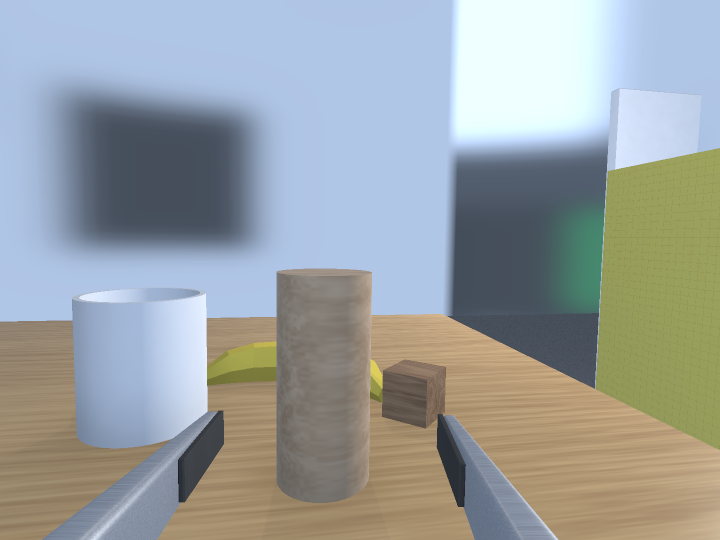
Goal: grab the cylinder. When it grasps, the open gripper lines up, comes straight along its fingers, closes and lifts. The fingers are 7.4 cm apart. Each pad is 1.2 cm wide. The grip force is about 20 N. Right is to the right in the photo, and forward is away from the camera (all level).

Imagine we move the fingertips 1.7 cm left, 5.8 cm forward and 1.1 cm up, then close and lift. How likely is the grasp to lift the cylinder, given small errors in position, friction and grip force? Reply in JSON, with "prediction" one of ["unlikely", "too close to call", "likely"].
{"prediction": "likely"}

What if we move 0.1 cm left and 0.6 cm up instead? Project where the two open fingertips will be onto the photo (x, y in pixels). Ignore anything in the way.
(222, 411) and (435, 414)

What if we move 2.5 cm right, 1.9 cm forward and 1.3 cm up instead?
(302, 375) and (492, 378)

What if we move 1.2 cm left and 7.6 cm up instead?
(185, 207) and (406, 210)

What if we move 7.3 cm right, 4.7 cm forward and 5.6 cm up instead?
(419, 262) and (584, 264)

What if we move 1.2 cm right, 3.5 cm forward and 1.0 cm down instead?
(277, 414) and (448, 416)

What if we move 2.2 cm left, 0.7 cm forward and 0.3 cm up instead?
(170, 411) and (373, 414)

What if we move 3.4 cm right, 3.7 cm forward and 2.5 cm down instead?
(329, 446) and (499, 448)
